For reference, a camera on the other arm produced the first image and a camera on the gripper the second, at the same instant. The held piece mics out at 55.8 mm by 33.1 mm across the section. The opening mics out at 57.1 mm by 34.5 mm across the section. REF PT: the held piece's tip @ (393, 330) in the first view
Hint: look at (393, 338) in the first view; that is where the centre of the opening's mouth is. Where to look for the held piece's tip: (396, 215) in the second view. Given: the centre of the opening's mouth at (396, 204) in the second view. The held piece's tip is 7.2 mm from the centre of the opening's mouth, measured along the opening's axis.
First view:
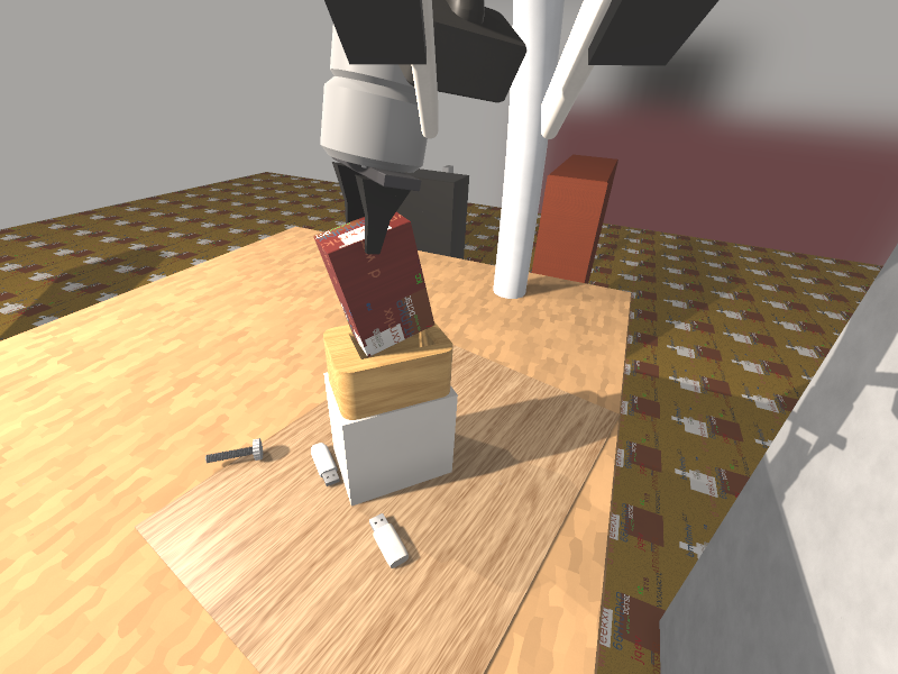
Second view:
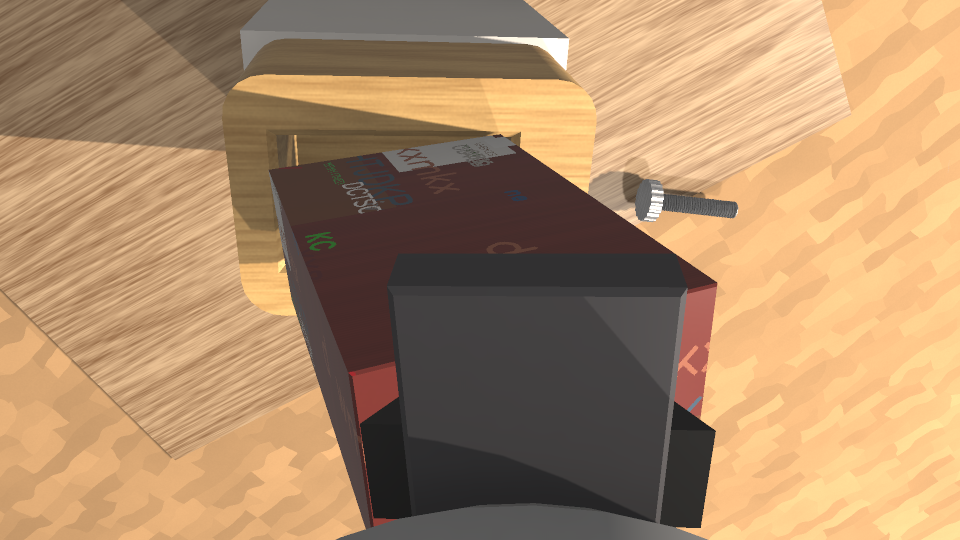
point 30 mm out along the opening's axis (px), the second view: (399, 258)
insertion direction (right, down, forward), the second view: [-0.12, -0.46, 0.88]
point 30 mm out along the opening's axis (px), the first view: (392, 303)
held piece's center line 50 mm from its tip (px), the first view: (375, 274)
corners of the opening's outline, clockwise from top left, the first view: (351, 334), (419, 321), (435, 342), (363, 357)
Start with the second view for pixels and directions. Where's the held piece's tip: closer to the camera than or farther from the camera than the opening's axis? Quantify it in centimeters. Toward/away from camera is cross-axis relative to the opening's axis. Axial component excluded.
0.00 cm
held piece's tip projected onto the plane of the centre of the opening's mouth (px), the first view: (393, 338)
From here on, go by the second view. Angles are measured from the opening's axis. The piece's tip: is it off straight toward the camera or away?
Away, by 2°.
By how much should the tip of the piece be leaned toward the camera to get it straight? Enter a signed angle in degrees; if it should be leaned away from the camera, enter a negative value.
2°
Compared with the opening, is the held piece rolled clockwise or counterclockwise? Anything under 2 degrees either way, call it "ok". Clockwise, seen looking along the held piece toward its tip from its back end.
counterclockwise
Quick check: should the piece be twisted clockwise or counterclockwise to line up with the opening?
clockwise
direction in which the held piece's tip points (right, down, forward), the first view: [0.16, 0.76, 0.63]
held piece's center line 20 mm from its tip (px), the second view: (420, 247)
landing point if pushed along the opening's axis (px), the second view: (395, 204)
